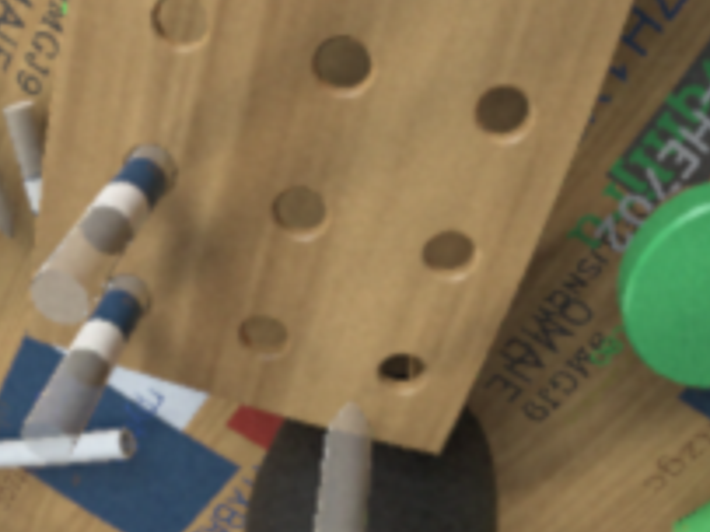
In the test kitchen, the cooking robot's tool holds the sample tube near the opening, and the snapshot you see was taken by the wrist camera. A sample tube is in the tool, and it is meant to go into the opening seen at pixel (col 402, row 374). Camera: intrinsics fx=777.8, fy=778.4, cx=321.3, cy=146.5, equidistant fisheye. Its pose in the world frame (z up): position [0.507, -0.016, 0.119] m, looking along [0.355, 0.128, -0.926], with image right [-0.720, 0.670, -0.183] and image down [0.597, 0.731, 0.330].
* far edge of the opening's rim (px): [401, 392]
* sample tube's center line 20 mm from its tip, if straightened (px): [346, 477]
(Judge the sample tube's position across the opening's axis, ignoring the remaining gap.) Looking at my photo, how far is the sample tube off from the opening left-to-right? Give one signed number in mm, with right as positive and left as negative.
-9.3 mm
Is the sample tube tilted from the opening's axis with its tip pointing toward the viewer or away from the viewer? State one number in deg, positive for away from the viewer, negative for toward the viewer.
0
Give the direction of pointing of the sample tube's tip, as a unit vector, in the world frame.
[0.05, -0.09, -1.00]
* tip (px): [352, 405]
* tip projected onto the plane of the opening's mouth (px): [353, 399]
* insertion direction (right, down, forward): [0.09, -0.36, 0.93]
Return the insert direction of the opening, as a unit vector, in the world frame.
[0.05, -0.09, -0.99]
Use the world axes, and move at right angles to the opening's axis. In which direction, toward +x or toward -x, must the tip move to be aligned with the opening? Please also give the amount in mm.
11.5 mm -x
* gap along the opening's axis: 1.7 mm
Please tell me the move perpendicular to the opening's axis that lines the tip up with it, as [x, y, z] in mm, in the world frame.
[-11.5, 1.3, -0.7]
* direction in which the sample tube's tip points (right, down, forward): [0.09, -0.36, 0.93]
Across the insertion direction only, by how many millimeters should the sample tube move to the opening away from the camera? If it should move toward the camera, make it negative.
-6.9 mm
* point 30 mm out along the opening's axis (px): [402, 486]
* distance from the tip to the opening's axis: 11.6 mm
